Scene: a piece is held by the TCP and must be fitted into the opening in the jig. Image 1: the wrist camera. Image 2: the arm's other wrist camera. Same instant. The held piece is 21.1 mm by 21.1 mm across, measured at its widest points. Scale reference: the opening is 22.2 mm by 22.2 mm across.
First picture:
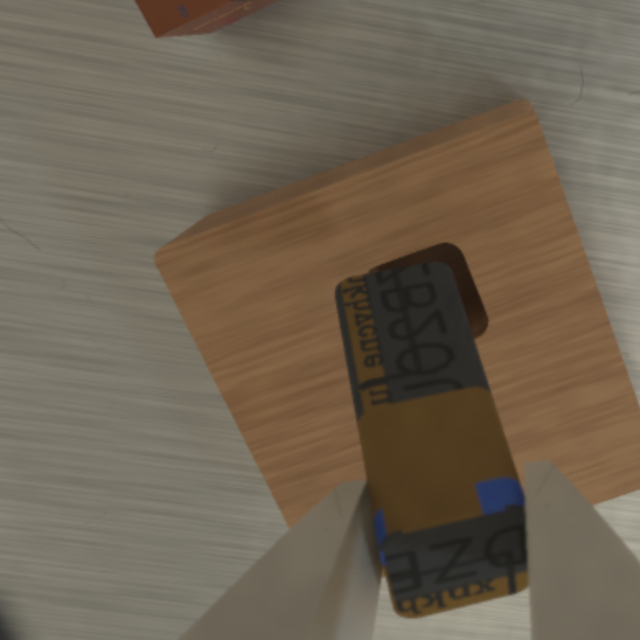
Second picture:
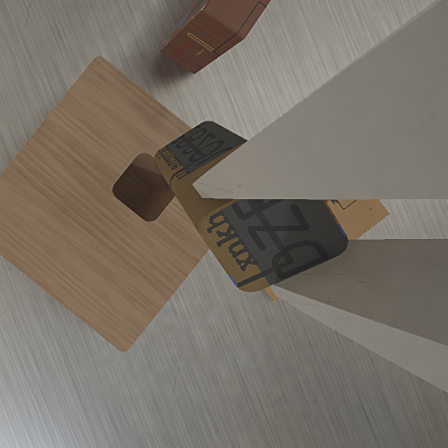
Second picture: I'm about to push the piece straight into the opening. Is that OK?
Not yet. Tilt the piece's tail end 19 degrees toward the top of the picture and 18 degrees further from the camera, pivoting on its tip. Turn it 14 degrees anticlockwise, as seen from its tail end. Shift the piece 4.6 mm toward the bottom of the picture and 5.5 mm nearer to the camera. Then slide it straight in.
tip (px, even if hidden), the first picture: (399, 313)
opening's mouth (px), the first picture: (426, 302)
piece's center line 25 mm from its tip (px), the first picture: (422, 408)
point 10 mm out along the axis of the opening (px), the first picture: (423, 316)
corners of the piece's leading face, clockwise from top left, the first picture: (333, 280), (448, 259), (458, 343), (352, 364)
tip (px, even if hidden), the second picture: (196, 162)
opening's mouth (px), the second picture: (146, 187)
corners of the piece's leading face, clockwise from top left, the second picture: (151, 155), (210, 117), (243, 168), (183, 202)
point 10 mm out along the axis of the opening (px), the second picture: (157, 185)
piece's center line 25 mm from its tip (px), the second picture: (220, 185)
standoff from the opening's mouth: 30.1 mm
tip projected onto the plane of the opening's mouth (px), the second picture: (157, 172)
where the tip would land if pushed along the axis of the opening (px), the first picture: (412, 272)

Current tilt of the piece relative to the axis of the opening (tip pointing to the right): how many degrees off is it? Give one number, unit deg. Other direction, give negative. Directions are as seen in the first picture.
-19

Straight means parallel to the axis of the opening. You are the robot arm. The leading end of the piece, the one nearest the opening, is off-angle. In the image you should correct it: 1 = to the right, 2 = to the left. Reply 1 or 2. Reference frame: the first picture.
1
